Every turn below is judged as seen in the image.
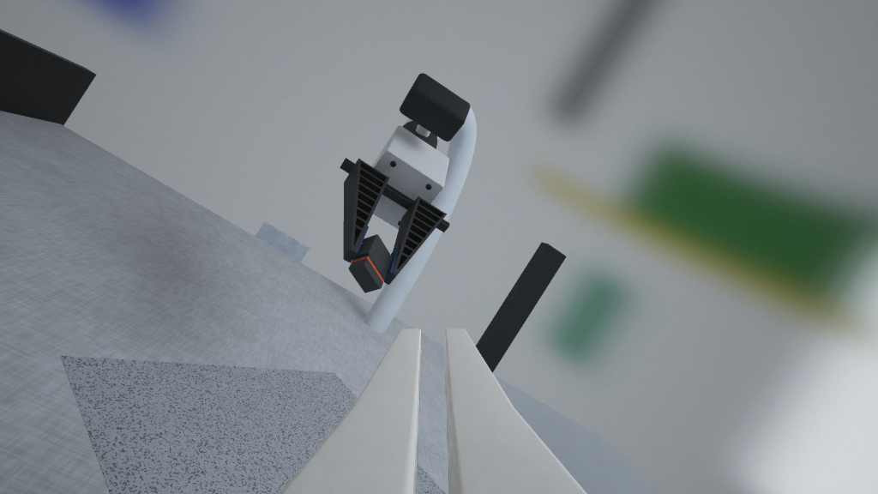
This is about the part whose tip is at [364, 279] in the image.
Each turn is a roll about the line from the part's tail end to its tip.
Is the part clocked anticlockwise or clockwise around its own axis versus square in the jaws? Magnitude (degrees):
Clockwise, 30 degrees
